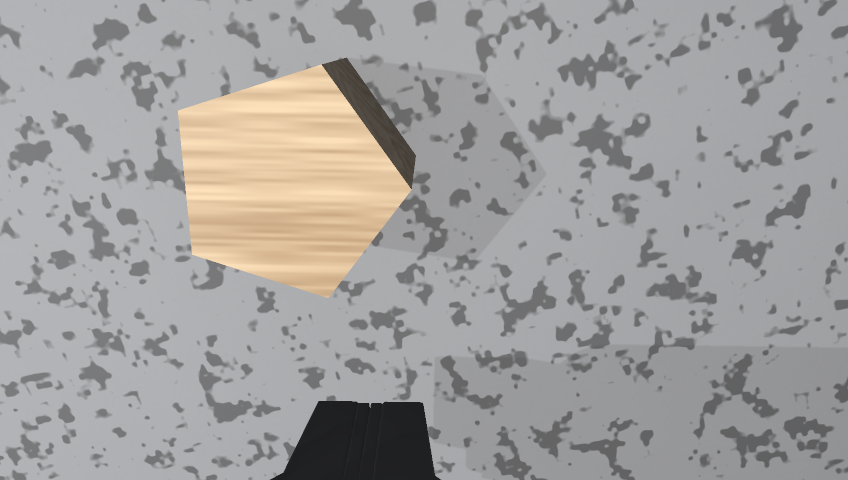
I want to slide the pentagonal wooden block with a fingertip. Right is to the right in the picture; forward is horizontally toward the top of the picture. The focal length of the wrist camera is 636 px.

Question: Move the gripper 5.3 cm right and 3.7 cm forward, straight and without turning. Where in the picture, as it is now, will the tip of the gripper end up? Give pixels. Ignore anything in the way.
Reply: (686, 262)

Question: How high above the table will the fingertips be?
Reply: 2.4 cm

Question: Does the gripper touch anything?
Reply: No
